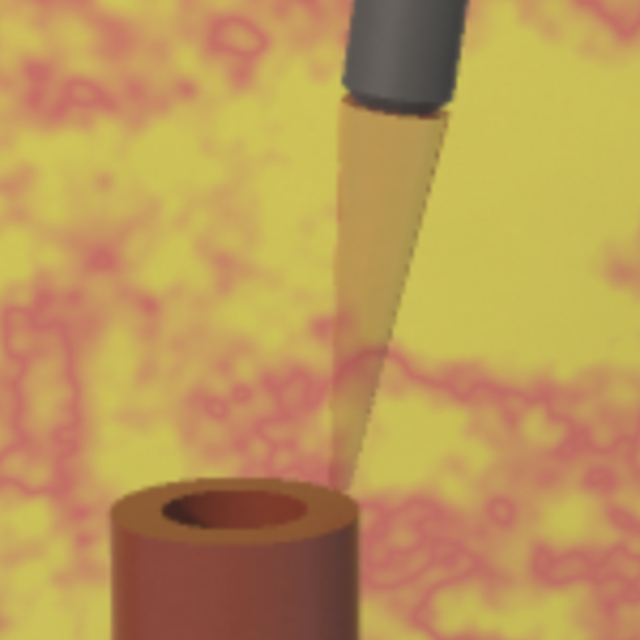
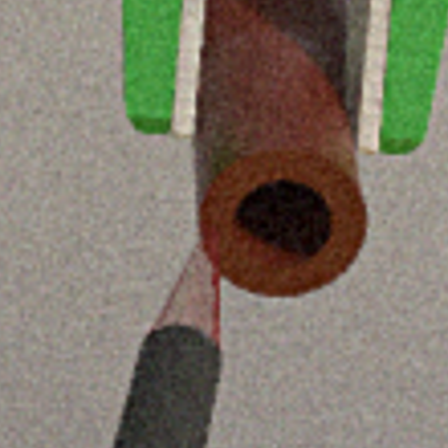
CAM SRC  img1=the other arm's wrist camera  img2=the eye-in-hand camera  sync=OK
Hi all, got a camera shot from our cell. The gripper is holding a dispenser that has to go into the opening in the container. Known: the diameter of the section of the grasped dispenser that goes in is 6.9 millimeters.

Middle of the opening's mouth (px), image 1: (234, 509)
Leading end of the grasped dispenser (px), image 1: (339, 486)
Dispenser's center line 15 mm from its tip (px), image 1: (372, 261)
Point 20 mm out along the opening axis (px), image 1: (230, 198)
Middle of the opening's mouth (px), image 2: (282, 224)
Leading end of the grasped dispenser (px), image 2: (210, 233)
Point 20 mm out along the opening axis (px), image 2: (297, 338)
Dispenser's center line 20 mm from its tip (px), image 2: (187, 330)
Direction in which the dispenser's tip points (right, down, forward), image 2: [0.12, -0.32, 0.94]
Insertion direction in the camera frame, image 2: [-0.01, -0.41, 0.91]
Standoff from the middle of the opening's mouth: 1.1 mm
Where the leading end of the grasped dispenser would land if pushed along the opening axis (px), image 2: (209, 228)
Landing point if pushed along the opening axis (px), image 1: (339, 503)
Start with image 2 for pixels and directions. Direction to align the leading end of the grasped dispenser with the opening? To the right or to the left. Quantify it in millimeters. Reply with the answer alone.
6.8 mm right
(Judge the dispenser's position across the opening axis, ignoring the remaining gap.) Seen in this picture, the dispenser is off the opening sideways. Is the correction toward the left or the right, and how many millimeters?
Toward the right, 6.8 mm
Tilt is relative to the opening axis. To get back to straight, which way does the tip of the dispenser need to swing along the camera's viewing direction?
Toward the camera
